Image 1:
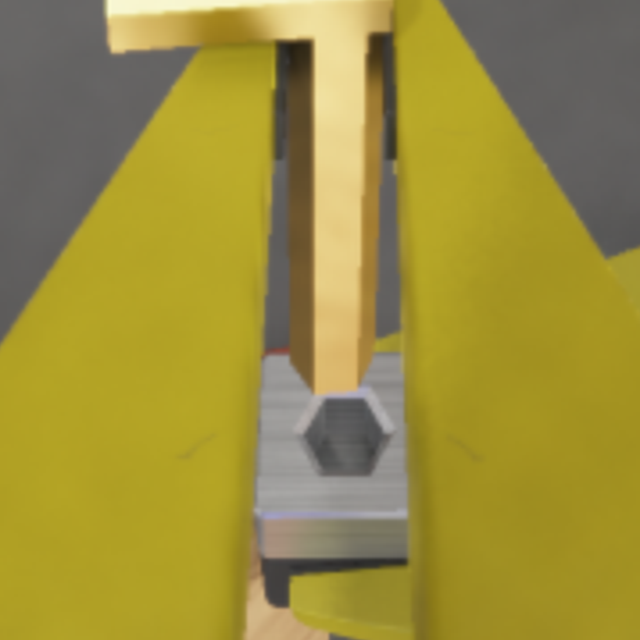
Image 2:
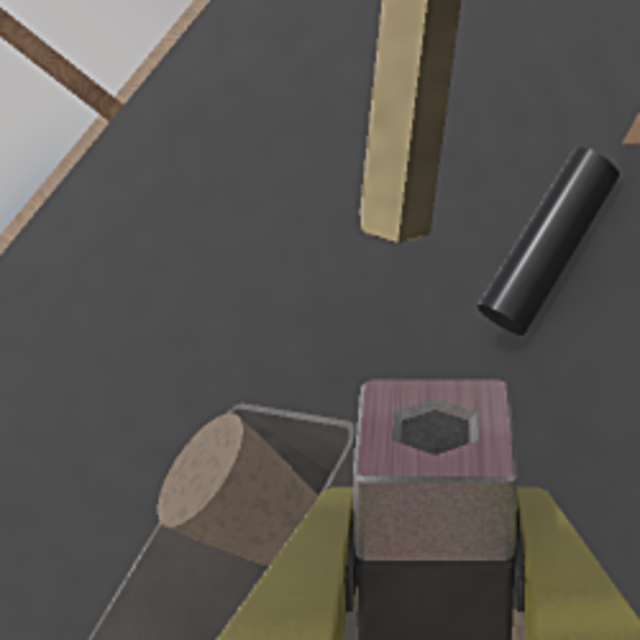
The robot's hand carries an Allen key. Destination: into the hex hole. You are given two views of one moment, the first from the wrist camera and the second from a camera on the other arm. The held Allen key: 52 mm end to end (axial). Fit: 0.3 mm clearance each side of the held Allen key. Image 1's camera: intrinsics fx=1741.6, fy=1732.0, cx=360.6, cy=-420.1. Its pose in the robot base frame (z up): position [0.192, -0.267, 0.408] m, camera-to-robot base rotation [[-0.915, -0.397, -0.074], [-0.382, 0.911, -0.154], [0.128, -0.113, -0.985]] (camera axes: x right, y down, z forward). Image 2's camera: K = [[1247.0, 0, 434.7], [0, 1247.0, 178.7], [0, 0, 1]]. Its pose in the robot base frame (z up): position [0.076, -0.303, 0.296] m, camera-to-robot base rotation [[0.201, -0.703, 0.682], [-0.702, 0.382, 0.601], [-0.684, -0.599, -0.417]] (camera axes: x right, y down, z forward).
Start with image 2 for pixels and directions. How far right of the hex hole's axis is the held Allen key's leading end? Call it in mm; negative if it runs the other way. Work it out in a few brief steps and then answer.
Tip at (394, 227), hex hole at (435, 425)
Gap along the axis ≈ 22.7 mm
Pushed straight in, it lands at (397, 421)
Its miss has a component of 37.9 px left
Scale that way ≈ 9.57 px/mm
Offset = 37.9 / 9.57 = 4.0 mm
Final answer: -4.0
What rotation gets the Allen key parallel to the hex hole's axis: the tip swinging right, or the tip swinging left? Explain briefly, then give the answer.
Tip at (394, 227)
20 mm back along its center line: (417, 32)
If it were straight, that would be at (391, 29)
The difference has a component of 26.1 px right
At about 11.05 px/mm, that's 26.1 / 11.05 = 2.4 mm
Its rear end leans asin(2.4 / 20) = 7° that way, so its tip points left
Final answer: Right
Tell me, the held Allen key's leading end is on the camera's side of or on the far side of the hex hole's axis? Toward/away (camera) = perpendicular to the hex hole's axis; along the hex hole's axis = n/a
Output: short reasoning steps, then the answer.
Image 2: tip at (394, 227), hex hole at (435, 425)
Image 1: tip at (332, 361), hex hole at (344, 430)
Let g be the gap along the axis, d the offset away from image 2's camera, and s the offset to the right in image 2
s ≈ -4.0 mm
In image 2 it looks 18.9 mm out along the axis: 0.82 g + 0.58 d + 0.01 s = 18.9
In image 1 it looks -0.8 mm across the axis (right is positive): -1.0 d + 0.03 s = -0.8
Solving: g = 22.6 mm, d = 0.7 mm
Final answer: Far side
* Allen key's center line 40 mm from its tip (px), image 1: (335, 58)
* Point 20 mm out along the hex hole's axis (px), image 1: (340, 333)
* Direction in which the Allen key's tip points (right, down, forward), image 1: [-0.02, 0.84, 0.55]
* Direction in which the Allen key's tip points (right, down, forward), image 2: [-0.12, 0.89, 0.43]
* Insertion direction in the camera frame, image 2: [0.00, 0.91, 0.41]
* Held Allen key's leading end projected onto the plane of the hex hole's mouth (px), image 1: (337, 471)
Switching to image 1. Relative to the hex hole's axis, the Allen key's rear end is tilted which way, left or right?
Right
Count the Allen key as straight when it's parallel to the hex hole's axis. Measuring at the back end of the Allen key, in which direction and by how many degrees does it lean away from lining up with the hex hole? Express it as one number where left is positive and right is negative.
-2°
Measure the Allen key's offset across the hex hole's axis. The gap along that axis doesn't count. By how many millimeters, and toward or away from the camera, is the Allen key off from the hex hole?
3.9 mm toward the camera.
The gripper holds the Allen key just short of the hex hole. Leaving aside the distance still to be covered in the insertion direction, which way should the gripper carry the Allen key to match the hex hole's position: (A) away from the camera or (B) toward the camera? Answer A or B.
A
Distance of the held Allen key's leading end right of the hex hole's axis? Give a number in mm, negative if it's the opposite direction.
-0.9
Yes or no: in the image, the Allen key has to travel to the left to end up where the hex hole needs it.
No
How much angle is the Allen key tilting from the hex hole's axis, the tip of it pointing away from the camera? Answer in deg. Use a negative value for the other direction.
-7
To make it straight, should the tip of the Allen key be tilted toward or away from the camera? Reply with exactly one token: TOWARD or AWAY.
AWAY
